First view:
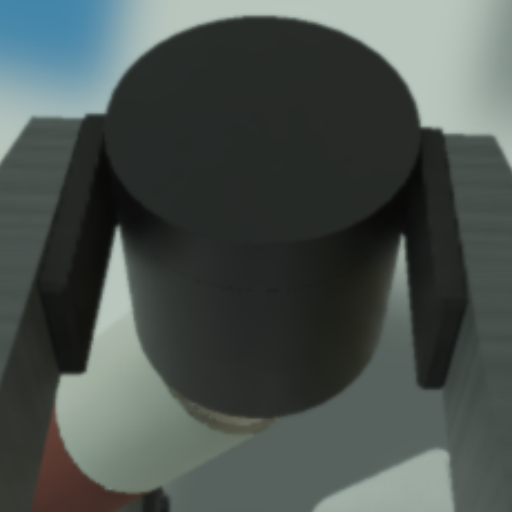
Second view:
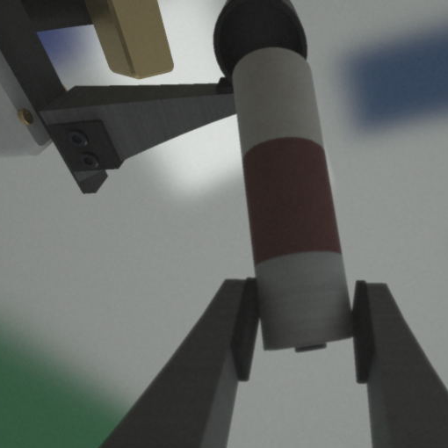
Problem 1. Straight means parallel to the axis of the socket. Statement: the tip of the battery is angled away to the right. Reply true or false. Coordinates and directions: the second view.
false
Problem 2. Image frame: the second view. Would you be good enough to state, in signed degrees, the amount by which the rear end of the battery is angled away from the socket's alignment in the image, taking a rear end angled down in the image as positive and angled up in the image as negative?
+35°
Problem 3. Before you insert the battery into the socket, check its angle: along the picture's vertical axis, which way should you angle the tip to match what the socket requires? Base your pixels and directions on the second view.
Down
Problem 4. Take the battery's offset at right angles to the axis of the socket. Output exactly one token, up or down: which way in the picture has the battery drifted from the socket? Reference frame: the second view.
down
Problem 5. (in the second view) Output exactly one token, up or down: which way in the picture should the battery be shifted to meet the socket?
up
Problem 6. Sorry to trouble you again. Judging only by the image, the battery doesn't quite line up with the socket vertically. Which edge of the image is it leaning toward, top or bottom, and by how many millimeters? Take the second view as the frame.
Bottom, 4 mm
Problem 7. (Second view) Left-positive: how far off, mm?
-3 mm
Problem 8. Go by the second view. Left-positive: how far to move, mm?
3 mm
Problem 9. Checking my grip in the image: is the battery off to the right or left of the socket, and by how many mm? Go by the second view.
Right, 3 mm
